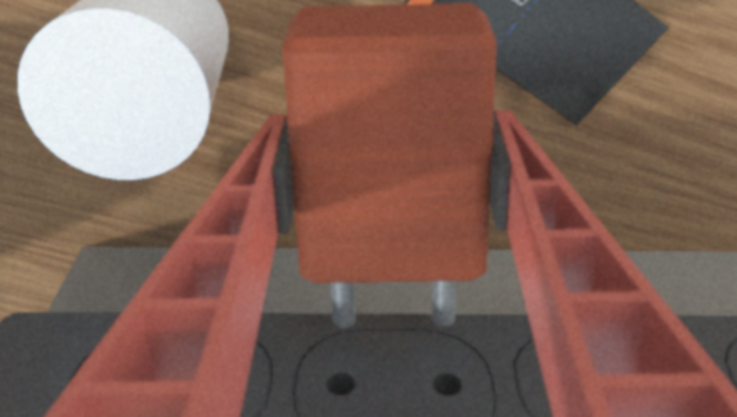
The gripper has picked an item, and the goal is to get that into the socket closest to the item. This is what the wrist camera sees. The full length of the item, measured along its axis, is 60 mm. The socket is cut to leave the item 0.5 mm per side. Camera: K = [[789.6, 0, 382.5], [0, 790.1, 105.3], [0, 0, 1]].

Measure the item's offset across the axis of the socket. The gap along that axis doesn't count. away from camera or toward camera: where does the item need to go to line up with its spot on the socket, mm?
toward camera, 13 mm

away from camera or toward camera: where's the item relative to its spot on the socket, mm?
away from camera, 13 mm

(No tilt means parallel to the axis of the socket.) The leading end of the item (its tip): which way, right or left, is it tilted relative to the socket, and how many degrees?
Right, 2°
